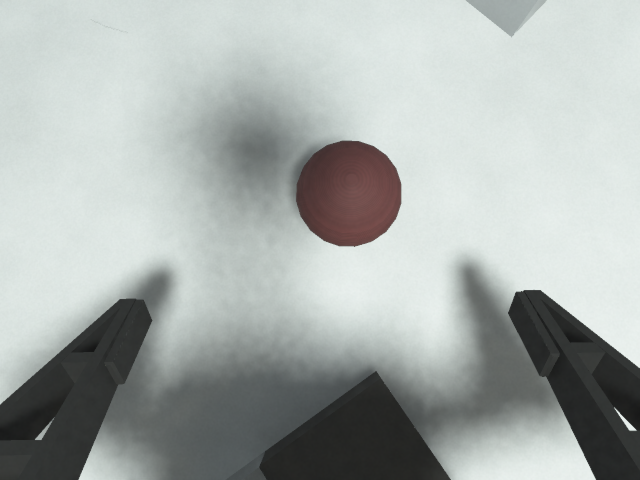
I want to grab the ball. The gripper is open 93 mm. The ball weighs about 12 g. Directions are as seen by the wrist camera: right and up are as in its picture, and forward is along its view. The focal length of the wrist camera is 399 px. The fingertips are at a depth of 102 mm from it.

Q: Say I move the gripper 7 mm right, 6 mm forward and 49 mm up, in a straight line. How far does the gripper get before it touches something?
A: All the way

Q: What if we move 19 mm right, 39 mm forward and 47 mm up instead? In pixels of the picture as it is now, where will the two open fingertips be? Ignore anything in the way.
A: (249, 158) and (512, 150)

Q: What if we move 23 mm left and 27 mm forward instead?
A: (114, 295) and (401, 288)

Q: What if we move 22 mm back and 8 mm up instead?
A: (101, 286) and (564, 276)
